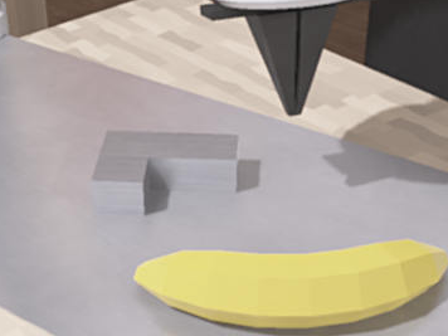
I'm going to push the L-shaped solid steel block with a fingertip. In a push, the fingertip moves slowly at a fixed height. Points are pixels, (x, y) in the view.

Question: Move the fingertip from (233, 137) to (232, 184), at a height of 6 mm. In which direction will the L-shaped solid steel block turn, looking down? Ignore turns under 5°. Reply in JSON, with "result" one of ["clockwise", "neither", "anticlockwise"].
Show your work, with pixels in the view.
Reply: In the view, it goes mostly down.
The center of mass is at (158, 167). Projected to the push's height, it's at (158, 174).
The push's line passes right of the center of mass.
Pushing down, right of the center of mass, turns it clockwise.
Answer: {"result": "clockwise"}
